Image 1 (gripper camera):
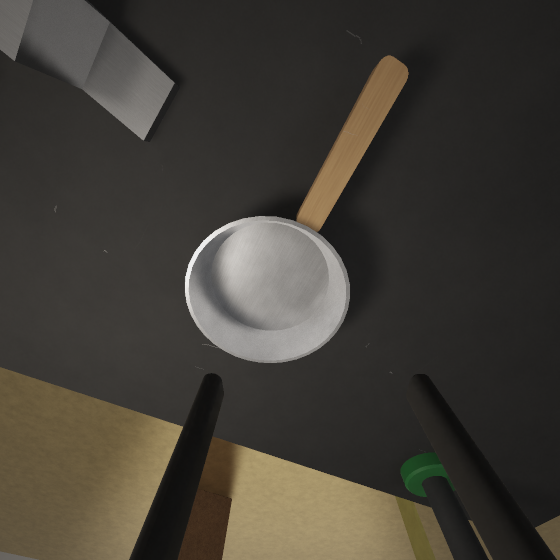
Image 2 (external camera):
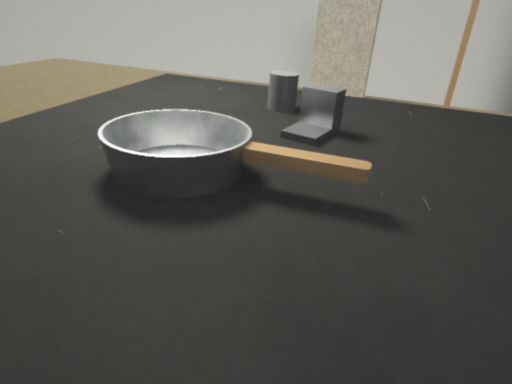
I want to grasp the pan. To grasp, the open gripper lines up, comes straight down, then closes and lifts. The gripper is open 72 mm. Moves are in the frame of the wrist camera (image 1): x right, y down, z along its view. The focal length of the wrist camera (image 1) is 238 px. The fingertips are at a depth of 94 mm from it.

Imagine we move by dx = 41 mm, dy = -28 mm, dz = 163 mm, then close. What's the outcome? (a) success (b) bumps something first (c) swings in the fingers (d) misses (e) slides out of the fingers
c

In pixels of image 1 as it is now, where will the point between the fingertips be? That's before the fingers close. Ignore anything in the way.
(329, 292)

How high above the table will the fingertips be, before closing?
12 mm

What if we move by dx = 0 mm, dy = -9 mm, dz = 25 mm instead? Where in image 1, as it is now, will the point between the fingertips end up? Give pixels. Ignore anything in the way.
(306, 345)

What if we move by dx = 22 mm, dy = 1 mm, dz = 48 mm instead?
(339, 351)

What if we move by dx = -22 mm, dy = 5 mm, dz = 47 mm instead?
(265, 357)

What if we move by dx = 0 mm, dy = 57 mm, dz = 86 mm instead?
(297, 410)
